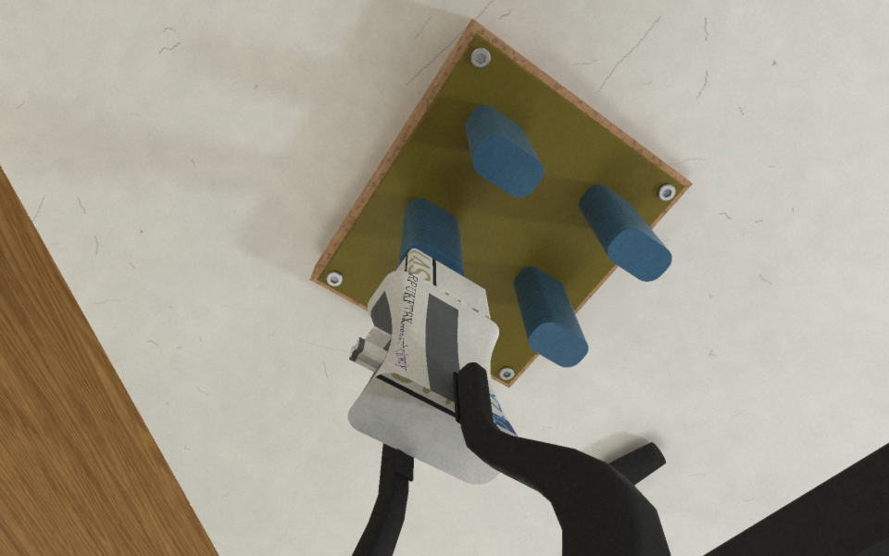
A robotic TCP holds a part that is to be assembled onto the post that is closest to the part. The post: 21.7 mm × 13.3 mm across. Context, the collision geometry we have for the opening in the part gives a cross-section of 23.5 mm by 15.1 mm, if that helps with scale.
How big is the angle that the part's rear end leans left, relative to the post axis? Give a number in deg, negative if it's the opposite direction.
0
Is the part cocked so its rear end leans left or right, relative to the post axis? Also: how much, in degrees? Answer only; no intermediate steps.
0°
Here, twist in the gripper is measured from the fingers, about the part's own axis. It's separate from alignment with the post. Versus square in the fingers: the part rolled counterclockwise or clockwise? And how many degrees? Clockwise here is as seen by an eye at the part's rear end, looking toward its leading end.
counterclockwise, 9°
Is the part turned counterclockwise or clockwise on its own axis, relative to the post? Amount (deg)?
0°
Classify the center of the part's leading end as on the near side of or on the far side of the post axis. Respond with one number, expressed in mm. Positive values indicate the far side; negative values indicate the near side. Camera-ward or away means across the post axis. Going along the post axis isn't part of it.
-0.3
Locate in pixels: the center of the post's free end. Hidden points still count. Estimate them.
(431, 271)
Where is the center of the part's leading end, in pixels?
(433, 291)
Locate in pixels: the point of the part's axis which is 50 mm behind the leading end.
(435, 397)
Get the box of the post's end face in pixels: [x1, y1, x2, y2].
[398, 244, 464, 296]
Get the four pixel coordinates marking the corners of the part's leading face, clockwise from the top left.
(412, 246), (487, 290), (453, 333), (380, 292)
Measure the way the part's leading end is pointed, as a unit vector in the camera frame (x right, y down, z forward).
[-0.02, -0.46, 0.89]
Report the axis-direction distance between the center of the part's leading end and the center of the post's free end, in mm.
14.0 mm
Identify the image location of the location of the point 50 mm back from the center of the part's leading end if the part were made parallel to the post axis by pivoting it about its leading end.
(434, 398)
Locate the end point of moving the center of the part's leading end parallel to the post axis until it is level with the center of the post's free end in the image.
(433, 270)
